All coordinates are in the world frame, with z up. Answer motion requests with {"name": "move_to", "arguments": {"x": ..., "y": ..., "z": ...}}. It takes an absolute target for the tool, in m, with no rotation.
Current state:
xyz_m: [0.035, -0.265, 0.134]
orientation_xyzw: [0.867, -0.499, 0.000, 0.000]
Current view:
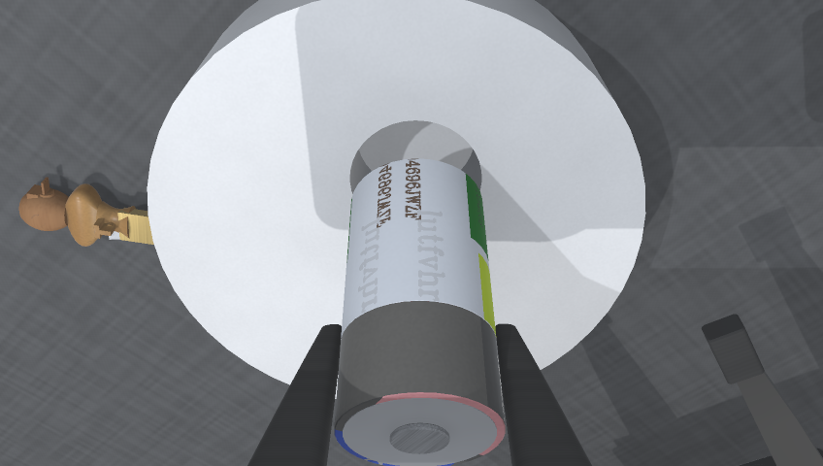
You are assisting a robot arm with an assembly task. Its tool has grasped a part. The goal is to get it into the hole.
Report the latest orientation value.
[0.867, -0.499, 0.000, 0.000]
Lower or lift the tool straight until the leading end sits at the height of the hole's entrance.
{"name": "move_to", "arguments": {"x": 0.035, "y": -0.265, "z": 0.127}}
